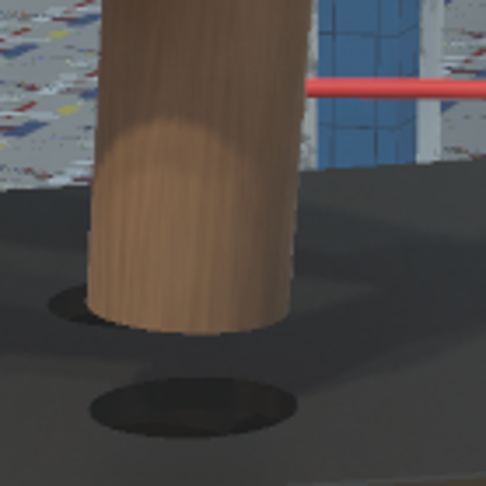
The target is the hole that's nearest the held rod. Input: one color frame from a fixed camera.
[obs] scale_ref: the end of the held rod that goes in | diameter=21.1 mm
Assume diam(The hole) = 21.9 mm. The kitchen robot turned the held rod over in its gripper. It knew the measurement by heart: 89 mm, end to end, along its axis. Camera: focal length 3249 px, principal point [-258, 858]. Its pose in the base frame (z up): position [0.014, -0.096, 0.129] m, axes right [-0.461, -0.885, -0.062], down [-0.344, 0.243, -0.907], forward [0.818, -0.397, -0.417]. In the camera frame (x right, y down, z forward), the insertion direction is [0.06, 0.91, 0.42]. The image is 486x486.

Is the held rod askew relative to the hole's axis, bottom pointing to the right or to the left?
left
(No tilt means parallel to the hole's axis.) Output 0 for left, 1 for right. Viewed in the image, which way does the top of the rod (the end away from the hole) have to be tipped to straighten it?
0
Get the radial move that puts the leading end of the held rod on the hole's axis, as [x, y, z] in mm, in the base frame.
[-3.8, 1.9, 0.0]
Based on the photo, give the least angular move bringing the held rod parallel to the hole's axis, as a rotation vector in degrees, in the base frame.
[-3, 2, 0]
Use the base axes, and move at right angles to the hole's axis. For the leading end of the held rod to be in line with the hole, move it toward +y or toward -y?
+y
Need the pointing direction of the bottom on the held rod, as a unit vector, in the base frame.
[0.03, 0.06, -1.00]
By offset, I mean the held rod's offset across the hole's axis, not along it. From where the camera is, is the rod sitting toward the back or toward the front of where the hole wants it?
back
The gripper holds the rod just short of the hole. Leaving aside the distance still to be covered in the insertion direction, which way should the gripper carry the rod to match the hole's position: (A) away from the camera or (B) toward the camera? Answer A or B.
B
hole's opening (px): [193, 406]
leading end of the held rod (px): [186, 306]
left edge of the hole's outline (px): [88, 409]
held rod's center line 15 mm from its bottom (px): [196, 163]
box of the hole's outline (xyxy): [88, 377, 298, 438]
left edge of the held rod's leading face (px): [86, 302]
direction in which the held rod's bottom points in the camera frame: [-0.01, 0.91, 0.42]
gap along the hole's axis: 9.7 mm
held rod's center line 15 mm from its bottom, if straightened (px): [186, 164]
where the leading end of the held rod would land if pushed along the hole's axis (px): [187, 395]
